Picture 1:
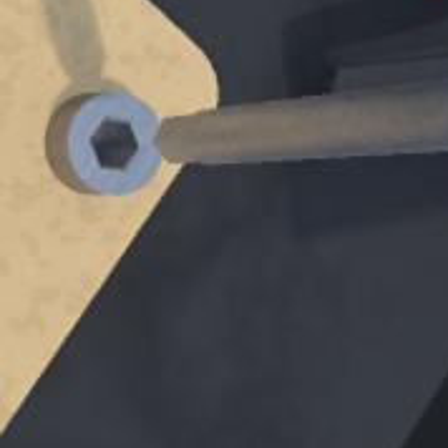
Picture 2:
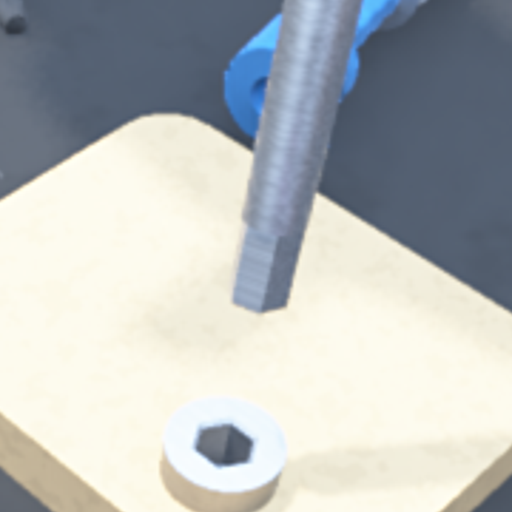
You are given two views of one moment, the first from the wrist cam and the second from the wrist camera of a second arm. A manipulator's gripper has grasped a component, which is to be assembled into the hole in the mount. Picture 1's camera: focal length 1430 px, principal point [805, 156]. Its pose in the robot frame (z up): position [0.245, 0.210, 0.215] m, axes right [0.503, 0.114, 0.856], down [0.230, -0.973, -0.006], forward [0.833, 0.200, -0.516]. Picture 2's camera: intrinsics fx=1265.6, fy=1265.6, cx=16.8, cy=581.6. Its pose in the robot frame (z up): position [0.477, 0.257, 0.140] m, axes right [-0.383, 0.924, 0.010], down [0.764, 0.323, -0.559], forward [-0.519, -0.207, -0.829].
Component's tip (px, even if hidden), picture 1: [178, 139]
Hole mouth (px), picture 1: [117, 143]
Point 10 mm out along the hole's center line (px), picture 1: [159, 143]
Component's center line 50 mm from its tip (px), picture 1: [354, 123]
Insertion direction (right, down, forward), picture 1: [-0.86, 0.01, 0.52]
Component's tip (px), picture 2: [256, 300]
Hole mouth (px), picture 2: [225, 442]
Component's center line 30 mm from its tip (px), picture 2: [316, 32]
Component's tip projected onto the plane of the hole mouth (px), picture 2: [230, 418]
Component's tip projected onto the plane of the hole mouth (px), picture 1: [91, 141]
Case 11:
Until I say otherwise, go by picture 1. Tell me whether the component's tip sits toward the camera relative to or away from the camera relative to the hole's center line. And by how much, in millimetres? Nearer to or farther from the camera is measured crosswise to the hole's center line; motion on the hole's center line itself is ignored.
Toward, 4.2 mm
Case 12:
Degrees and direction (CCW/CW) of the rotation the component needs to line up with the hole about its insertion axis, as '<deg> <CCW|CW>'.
13 CW
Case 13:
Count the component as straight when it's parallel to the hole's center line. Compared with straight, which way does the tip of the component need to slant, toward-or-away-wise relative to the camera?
Toward the camera
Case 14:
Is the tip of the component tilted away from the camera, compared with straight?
Yes
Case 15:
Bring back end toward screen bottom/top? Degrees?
Toward screen bottom, 2°
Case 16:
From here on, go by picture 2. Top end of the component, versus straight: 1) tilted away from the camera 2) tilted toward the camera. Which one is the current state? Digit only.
1
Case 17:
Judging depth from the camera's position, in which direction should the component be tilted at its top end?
Toward the camera's position
